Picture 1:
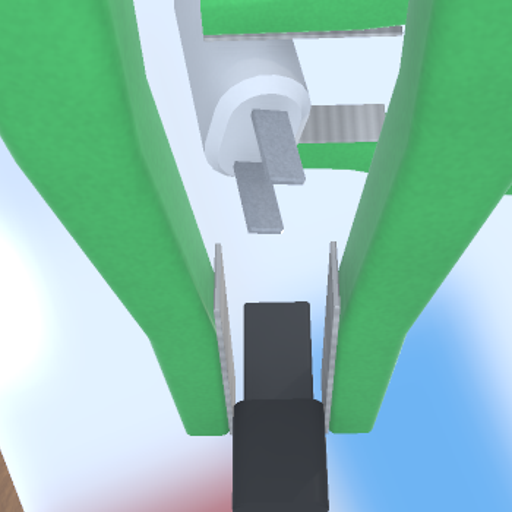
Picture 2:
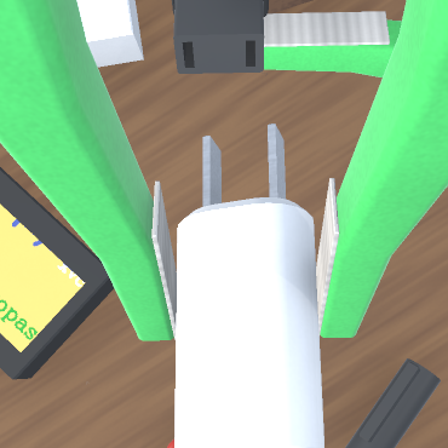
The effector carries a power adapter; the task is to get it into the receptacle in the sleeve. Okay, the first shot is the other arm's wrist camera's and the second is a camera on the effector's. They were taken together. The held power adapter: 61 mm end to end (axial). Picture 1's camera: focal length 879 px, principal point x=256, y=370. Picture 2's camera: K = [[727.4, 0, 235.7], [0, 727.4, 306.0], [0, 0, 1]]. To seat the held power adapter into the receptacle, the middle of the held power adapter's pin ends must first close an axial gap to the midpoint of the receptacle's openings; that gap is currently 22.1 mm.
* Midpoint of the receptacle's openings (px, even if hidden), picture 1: x=277, y=332
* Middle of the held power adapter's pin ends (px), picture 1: x=276, y=208
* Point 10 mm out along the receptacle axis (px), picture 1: x=276, y=282
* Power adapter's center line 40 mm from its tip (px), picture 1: x=236, y=49
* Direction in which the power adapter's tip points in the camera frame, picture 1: [0.18, 0.86, -0.48]
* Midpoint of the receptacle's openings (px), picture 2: x=219, y=54
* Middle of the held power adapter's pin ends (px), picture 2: x=243, y=137
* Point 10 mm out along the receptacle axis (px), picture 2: x=219, y=91
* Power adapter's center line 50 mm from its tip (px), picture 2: x=248, y=397
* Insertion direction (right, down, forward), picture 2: [-0.01, -0.89, 0.46]
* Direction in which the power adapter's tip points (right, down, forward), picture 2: [-0.01, -0.95, 0.30]
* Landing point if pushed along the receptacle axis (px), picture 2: x=242, y=52
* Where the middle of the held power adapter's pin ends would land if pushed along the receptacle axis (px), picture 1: x=278, y=317
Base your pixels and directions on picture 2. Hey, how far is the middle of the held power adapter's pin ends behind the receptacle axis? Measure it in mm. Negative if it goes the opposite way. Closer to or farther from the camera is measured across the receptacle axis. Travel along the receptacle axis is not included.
-0.4
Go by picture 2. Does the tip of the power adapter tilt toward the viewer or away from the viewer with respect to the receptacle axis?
Toward
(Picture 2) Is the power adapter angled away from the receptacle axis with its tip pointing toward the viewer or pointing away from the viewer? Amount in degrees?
Toward, 10°
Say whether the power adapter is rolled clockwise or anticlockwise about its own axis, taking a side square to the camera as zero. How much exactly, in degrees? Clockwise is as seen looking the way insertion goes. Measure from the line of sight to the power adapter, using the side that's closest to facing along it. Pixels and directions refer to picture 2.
Anticlockwise, 17°
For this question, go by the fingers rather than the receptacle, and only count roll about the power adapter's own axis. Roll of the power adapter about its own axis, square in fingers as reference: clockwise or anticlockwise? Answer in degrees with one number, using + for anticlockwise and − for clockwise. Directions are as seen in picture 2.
17
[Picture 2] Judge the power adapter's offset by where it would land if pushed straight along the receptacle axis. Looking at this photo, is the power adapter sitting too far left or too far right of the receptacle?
It's sitting too far right.
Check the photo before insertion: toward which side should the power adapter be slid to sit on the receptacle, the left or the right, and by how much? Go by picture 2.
The left, 4.6 mm
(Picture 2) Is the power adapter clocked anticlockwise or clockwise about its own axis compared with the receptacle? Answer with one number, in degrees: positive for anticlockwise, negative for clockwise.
17
